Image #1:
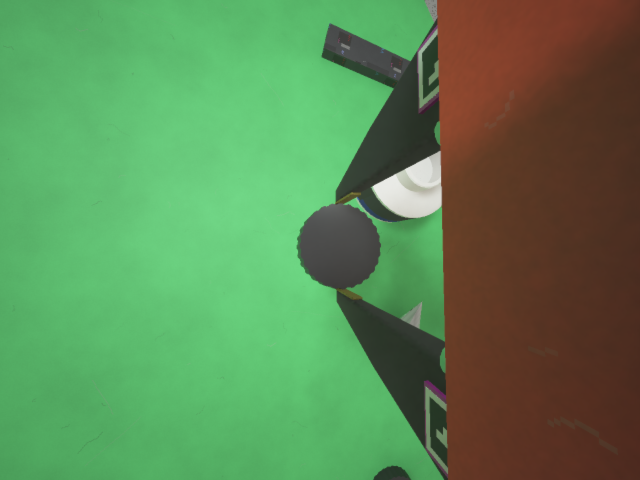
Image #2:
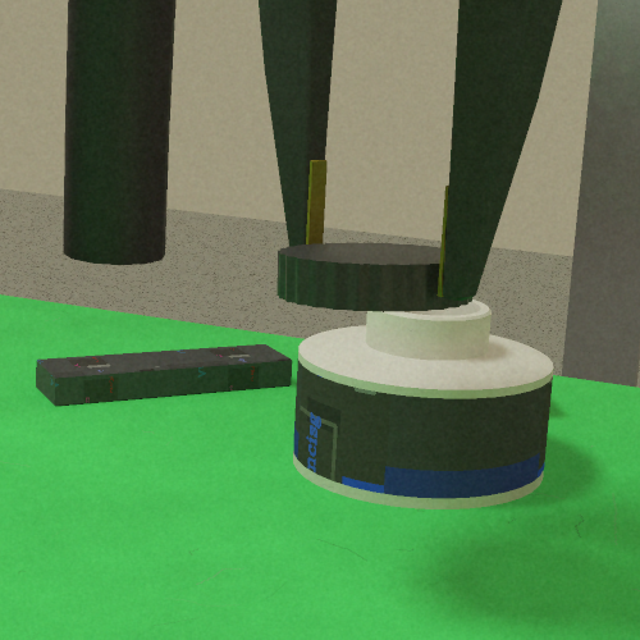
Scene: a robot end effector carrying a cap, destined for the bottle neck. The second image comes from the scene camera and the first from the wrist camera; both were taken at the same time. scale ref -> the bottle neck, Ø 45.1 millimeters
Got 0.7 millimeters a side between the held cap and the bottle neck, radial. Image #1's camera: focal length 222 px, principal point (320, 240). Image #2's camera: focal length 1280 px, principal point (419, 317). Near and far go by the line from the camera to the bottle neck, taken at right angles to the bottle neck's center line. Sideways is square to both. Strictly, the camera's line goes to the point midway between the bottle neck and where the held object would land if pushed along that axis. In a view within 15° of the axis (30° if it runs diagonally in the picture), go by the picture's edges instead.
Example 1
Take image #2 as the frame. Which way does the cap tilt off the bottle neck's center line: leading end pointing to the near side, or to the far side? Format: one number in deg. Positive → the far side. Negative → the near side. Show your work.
If it were straight, the cap would be seen about 78° from end-on
It's seen about 82° from end-on
Its back end leans 82 - 78 = 4° to the far side, so its leading end points to the near side
=> -4
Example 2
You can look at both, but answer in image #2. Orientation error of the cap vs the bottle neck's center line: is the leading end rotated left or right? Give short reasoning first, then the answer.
Leading end at (375, 296)
10 mm back along its center line: (376, 259)
If it were straight, that would be at (377, 260)
The difference has a component of 1.5 px left
At about 3.74 px/mm, that's 1.5 / 3.74 = 0.4 mm
Its back end leans asin(0.4 / 10) = 2° that way, so its leading end points right
=> Right
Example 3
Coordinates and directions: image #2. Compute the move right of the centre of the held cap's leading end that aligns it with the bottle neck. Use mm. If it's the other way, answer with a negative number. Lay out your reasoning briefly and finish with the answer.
Leading end at (375, 296), bottle neck at (429, 304)
Gap along the axis ≈ 25.6 mm
Pushed straight on, it lands at (369, 388)
Its miss has a component of 53.5 px left
Scale that way ≈ 3.14 px/mm
Offset = 53.5 / 3.14 = 17.0 mm
=> 17.0
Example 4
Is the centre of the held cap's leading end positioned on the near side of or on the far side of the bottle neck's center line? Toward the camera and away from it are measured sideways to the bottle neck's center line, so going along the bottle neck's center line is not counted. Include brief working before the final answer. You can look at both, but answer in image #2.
Image #2: leading end at (375, 296), bottle neck at (429, 304)
Image #1: leading end at (335, 246), bottle neck at (426, 162)
Let g be the gap along the axis, d the offset away from image #2's camera, and s the offset to the right in image #2
s ≈ -17.0 mm
In image #2 it looks 1.0 mm out along the axis: 0.98 g + 0.2 d = 1.0
In image #1 it looks -66.7 mm out along the axis: 0.69 g + 0.68 d + 0.23 s = -66.7
Solving: g = 25.1 mm, d = -117.8 mm
=> Near side
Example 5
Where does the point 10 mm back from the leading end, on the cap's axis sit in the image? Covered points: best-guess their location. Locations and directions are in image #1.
(341, 245)
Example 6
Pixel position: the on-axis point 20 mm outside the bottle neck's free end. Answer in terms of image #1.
(444, 153)
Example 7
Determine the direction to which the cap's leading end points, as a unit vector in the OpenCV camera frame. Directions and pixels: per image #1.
[-0.25, 0.10, 0.96]
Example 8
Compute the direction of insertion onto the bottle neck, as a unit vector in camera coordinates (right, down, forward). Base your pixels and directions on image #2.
[-0.07, 0.97, 0.21]
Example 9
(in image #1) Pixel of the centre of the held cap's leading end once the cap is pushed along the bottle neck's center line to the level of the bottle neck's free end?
(325, 246)
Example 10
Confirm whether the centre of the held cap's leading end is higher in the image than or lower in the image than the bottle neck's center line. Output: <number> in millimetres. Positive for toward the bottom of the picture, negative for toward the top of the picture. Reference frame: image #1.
34.5
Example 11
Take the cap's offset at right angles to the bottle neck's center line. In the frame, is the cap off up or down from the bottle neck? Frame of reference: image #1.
down
